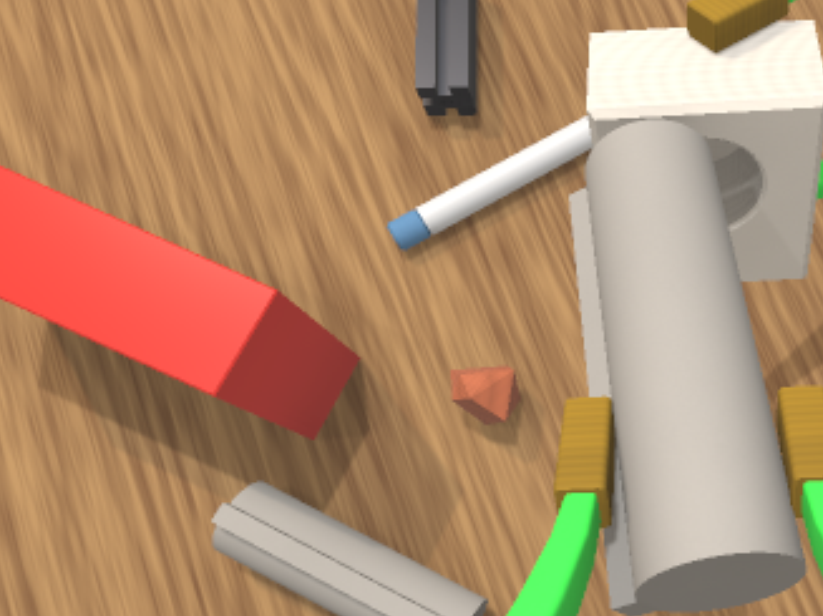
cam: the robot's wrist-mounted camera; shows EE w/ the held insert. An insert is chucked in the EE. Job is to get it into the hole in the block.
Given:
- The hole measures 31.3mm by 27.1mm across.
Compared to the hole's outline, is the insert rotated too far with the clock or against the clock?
against

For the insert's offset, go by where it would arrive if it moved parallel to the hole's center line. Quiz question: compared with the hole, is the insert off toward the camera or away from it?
Toward it

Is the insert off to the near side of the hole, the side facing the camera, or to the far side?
near

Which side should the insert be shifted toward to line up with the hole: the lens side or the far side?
the far side

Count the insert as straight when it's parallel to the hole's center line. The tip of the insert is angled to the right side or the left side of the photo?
It is angled to the left side.

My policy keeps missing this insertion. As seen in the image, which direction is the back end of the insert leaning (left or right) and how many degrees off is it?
Right, 6 degrees

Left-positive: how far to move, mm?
-11.0 mm

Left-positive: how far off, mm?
11.0 mm

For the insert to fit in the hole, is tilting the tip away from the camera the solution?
Yes

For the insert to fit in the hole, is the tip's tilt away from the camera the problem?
No
